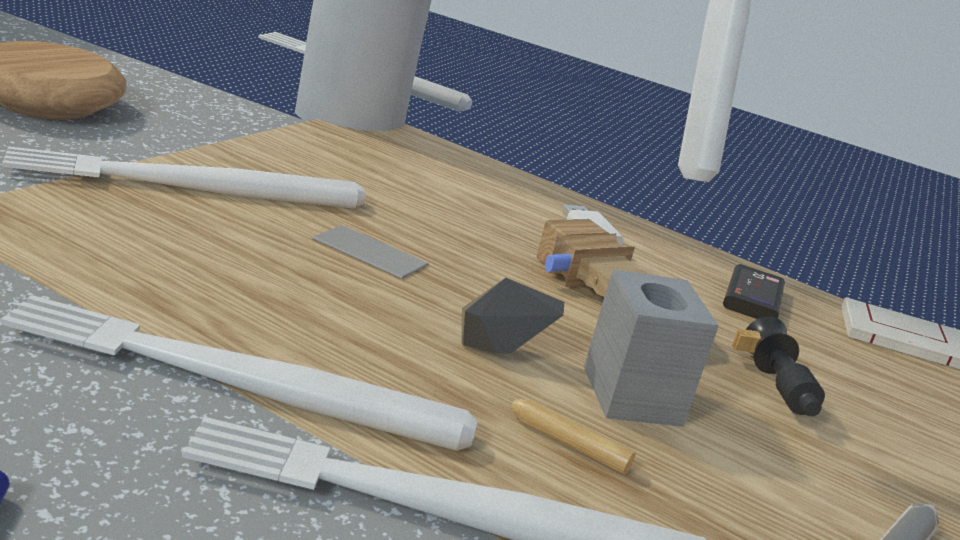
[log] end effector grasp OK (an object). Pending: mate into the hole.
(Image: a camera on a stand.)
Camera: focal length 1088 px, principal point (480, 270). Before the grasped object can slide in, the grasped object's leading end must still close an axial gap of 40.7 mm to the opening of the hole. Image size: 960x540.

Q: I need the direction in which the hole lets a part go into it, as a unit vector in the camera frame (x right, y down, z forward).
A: [-0.22, 0.89, 0.41]
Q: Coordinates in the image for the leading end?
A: (696, 180)
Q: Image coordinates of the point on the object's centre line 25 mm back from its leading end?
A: (710, 107)
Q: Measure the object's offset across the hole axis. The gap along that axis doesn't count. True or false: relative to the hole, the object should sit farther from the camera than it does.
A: False
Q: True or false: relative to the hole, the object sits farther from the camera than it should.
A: True
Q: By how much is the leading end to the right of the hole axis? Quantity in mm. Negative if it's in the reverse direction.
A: -1.8
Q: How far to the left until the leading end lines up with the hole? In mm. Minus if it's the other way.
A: -1.8
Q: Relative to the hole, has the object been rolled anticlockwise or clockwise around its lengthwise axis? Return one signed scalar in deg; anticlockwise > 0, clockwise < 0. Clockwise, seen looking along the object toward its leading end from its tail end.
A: 24
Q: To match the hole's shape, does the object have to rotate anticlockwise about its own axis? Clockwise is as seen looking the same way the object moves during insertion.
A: no
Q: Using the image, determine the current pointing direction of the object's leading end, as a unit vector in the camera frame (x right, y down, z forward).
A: [-0.17, 0.98, 0.11]
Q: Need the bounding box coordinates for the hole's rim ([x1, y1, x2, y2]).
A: [641, 282, 687, 310]
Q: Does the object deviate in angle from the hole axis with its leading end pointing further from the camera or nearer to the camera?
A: nearer
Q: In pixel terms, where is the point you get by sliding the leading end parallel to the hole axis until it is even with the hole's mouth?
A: (662, 284)
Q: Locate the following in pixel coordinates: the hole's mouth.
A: (664, 296)
